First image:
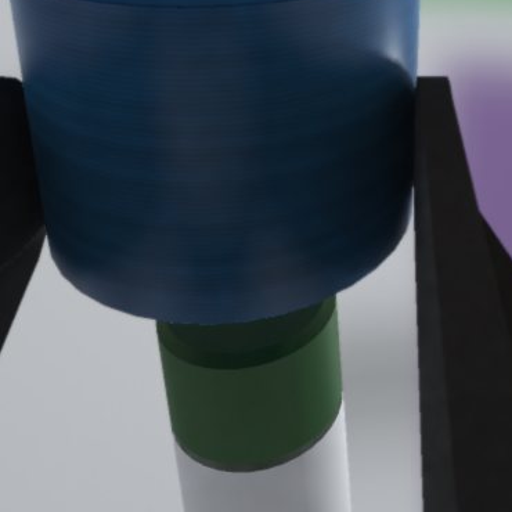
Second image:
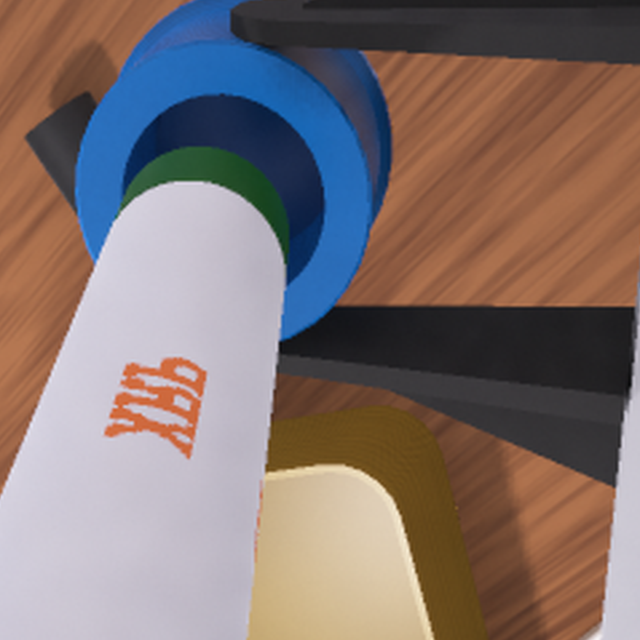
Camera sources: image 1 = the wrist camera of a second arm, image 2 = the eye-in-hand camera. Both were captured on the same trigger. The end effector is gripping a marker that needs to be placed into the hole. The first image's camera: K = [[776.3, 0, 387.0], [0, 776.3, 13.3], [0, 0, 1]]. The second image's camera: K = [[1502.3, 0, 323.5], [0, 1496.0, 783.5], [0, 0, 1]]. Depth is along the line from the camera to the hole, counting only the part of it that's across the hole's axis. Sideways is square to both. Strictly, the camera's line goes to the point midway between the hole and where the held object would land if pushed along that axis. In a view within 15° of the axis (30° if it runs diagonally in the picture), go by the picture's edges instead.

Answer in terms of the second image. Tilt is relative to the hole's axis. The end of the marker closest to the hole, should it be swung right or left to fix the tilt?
It should be swung right.
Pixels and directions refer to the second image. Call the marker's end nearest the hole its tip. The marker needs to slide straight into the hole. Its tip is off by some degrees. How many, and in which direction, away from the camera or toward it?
2 degrees, toward the camera.
